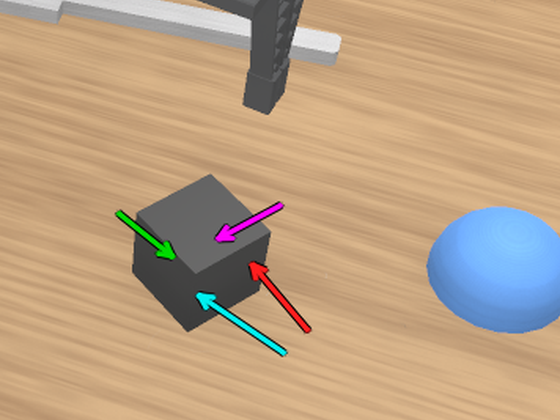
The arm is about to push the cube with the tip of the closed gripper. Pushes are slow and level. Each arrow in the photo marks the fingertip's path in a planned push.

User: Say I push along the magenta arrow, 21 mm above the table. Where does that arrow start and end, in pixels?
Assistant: From (280, 205) to (218, 238)

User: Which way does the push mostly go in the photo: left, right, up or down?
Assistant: left

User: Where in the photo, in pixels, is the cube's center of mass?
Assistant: (199, 252)

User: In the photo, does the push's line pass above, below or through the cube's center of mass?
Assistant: Through it

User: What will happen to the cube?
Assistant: It slides along with almost no turn.
